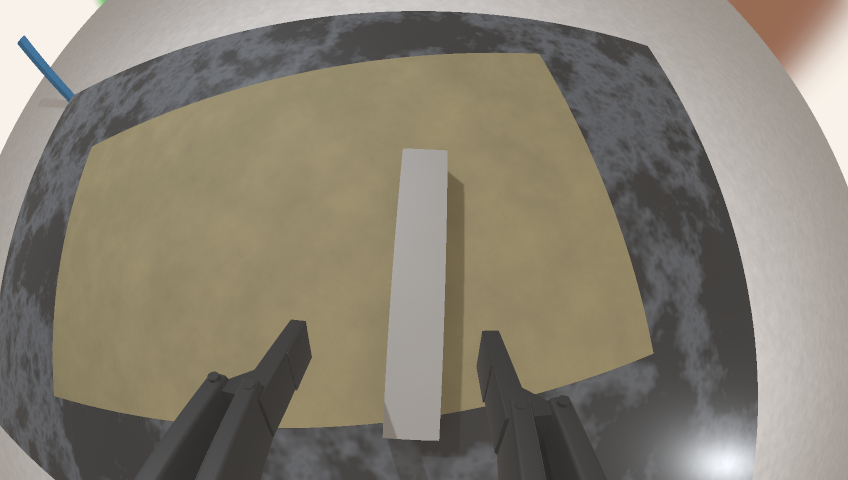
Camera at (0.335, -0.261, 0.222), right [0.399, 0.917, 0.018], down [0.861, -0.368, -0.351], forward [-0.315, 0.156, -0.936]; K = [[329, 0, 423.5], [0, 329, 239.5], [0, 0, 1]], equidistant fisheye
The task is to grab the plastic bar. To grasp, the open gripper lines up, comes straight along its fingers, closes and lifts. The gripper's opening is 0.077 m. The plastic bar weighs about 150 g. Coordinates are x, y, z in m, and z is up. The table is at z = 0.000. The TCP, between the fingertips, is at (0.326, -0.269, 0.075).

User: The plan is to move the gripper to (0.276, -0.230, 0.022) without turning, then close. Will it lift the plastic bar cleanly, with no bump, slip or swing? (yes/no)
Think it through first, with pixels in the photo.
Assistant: Open fingertips: (366, 249) and (485, 254)
Their height above the table: 0.022 m
Way in: clear.
The fingers overlap it by 0.013 m from their tips.
Width at the pads: 0.032 m
Once gripped, the pads press on it head-on.
Weight: about 150 g
Center of mass: (418, 284)
The pads can hold that.
Answer: yes

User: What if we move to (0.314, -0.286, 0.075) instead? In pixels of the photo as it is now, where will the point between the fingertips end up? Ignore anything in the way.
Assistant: (347, 335)

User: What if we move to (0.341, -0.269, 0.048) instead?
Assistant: (407, 375)

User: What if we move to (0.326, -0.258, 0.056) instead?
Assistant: (415, 339)

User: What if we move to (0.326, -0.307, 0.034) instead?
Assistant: (336, 372)

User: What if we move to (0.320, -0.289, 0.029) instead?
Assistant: (362, 352)
